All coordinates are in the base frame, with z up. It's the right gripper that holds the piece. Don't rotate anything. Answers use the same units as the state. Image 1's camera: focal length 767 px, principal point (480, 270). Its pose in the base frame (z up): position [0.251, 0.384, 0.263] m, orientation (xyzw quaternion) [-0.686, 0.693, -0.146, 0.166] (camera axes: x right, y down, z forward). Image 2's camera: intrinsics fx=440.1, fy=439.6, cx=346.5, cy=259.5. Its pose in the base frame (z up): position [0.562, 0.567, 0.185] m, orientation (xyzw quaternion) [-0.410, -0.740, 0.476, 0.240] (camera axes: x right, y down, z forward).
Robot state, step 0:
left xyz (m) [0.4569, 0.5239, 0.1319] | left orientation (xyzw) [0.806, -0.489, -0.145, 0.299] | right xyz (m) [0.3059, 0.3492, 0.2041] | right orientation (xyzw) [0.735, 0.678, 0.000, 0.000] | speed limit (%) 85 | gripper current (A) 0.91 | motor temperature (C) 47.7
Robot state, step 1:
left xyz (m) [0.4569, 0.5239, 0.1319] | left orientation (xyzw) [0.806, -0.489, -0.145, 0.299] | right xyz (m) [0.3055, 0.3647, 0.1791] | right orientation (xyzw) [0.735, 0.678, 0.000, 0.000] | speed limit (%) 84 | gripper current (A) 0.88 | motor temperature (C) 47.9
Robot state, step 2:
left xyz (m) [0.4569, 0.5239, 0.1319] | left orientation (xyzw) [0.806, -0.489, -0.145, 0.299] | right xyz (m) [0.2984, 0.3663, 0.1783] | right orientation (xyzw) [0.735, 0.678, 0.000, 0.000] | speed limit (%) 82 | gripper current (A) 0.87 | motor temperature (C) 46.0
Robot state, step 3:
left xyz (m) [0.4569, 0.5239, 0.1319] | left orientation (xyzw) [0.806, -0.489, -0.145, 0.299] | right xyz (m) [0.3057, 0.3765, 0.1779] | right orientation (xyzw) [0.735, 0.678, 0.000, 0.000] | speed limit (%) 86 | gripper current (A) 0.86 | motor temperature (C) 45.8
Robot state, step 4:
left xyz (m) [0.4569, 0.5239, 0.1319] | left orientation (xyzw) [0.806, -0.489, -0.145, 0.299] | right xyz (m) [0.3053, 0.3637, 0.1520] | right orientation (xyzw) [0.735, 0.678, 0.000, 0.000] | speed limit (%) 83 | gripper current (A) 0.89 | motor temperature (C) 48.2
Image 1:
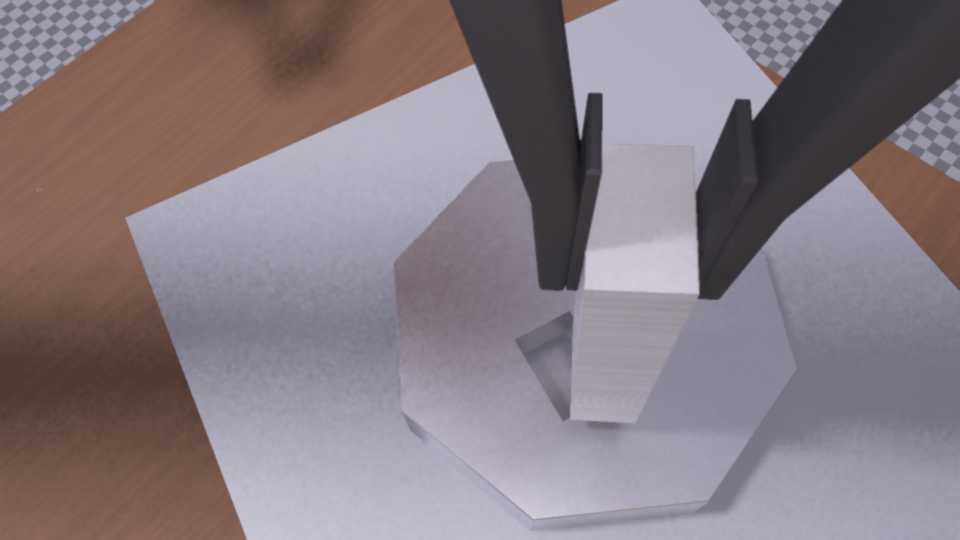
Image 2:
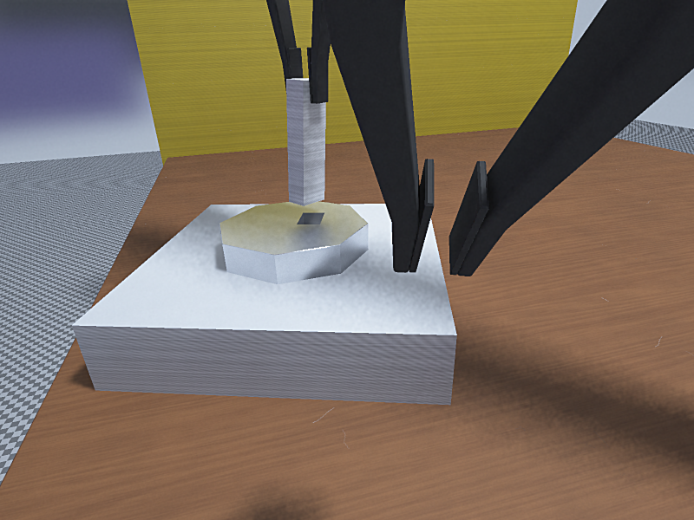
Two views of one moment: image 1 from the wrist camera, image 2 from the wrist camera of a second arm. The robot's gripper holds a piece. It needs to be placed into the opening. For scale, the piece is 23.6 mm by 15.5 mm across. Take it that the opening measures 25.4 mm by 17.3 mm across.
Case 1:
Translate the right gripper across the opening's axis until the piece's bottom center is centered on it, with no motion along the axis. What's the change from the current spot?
[0.0063, 0.0080, 0.0000]
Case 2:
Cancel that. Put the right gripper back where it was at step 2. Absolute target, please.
[0.2984, 0.3663, 0.1783]
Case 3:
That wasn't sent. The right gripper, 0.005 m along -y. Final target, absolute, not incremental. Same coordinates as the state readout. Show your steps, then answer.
Now at [0.3053, 0.3637, 0.1520]
Move by [0.0000, -0.0050, 0.0000]
x: 0.3053 + 0.0000 = 0.3053
y: 0.3637 - 0.0050 = 0.3587
z: 0.1520 + 0.0000 = 0.1520
Answer: [0.3053, 0.3587, 0.1520]
